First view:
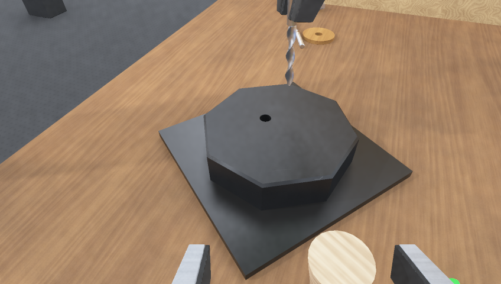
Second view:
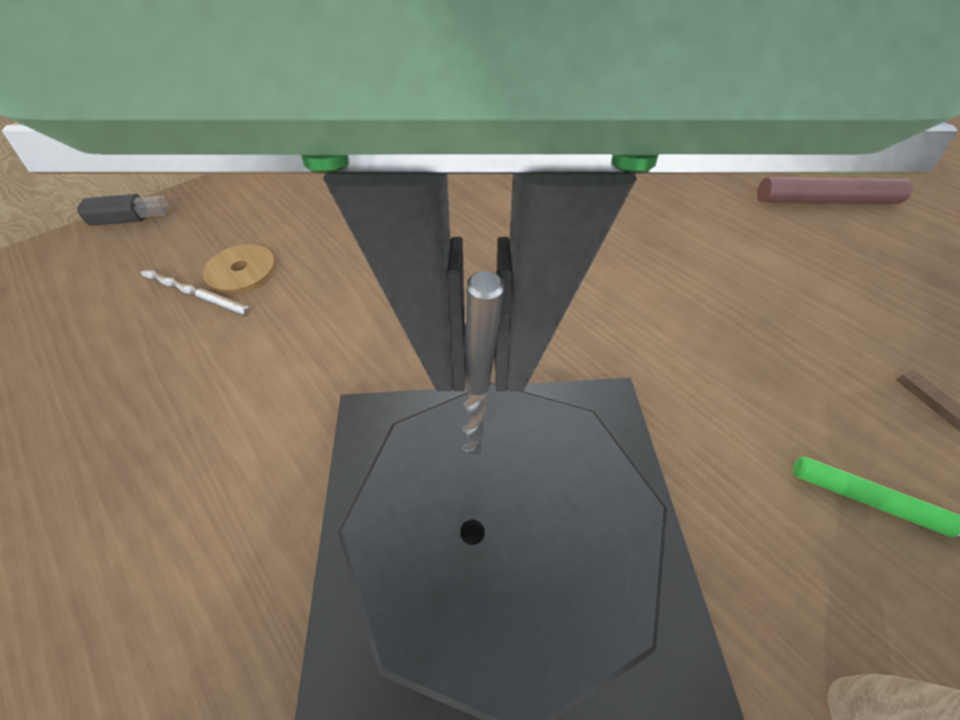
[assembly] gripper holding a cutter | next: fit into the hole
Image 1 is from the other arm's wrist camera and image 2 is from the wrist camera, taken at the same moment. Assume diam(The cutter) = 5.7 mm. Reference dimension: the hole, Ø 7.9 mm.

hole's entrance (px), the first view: (265, 117)
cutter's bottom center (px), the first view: (289, 83)
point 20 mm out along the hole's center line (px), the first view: (266, 93)
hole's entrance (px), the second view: (472, 531)
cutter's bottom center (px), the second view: (471, 449)
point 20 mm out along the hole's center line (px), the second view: (471, 512)
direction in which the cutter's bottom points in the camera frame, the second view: [-0.05, 0.52, 0.85]
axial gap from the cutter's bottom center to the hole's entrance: 22.8 mm
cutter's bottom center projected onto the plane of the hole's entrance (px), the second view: (472, 478)
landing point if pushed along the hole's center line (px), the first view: (286, 110)
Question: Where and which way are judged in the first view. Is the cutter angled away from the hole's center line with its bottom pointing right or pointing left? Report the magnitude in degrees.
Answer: right, 2 degrees
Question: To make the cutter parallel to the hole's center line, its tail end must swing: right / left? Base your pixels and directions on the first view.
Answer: right
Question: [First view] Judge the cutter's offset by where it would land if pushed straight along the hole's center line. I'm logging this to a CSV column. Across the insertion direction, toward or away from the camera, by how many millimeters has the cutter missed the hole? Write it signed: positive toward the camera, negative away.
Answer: -9.8
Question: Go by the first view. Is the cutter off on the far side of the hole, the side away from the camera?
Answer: Yes
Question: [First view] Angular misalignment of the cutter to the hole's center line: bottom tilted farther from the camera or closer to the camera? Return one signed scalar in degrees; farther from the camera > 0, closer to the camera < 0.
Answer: 5
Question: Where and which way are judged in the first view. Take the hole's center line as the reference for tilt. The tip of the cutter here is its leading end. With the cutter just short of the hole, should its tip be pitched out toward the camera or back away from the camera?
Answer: Out toward the camera
